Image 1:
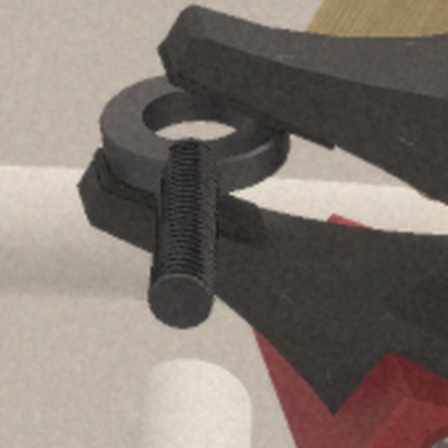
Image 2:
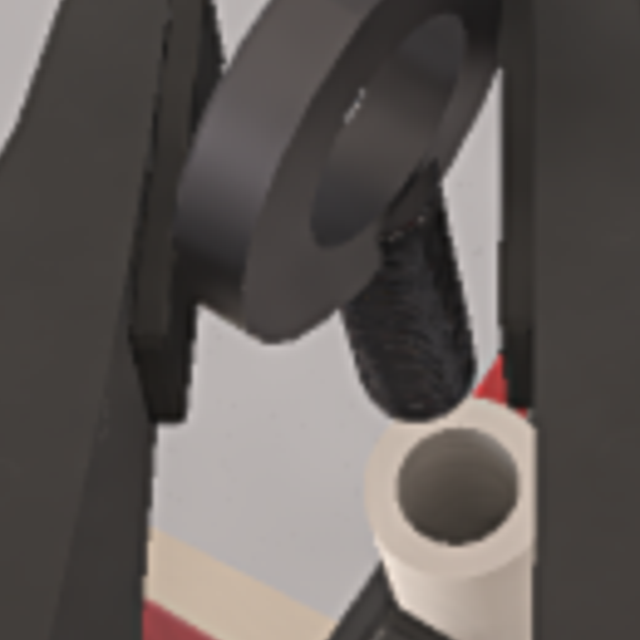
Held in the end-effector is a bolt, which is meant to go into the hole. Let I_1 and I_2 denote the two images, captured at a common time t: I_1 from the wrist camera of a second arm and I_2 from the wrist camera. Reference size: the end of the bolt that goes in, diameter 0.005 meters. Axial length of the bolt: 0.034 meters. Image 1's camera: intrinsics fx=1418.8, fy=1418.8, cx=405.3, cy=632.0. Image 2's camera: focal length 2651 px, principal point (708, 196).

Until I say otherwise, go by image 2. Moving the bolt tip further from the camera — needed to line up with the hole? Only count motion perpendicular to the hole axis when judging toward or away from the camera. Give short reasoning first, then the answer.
Image 2: leading end at (419, 371), hole at (457, 485)
Image 1: leading end at (180, 303), hole at (190, 408)
Let g be the gap along the axis, d the offset away from image 2's camera, and s the offset to the right in image 2
s ≈ -0.4 mm
In image 2 it looks 5.1 mm out along the axis: 0.31 g + 0.95 d + 0.01 s = 5.1
In image 1 it looks 7.7 mm out along the axis: 0.63 g + 0.49 d - 0.6 s = 7.7
Solving: g = 10.3 mm, d = 2.0 mm
=> No
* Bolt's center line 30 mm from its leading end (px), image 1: (198, 105)
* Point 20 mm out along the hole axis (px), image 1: (202, 250)
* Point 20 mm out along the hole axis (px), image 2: (419, 329)
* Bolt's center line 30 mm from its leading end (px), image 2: (336, 48)
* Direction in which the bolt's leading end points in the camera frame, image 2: [-0.01, 0.40, 0.92]
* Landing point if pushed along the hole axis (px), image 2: (438, 447)
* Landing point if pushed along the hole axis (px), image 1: (172, 389)
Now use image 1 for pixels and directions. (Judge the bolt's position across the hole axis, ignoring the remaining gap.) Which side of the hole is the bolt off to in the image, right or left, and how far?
Left, 1.3 mm
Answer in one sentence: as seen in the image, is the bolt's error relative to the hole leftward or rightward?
Its error is leftward.
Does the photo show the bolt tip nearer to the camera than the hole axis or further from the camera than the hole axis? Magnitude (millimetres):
Nearer, 1.6 mm
